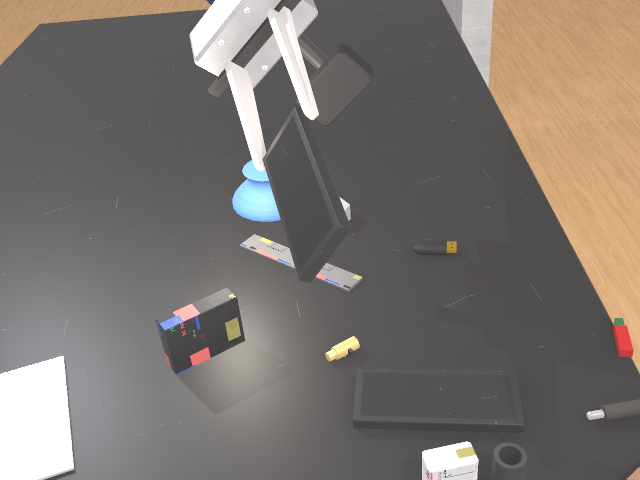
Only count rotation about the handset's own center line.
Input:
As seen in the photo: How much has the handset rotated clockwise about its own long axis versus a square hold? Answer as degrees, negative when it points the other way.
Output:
-11
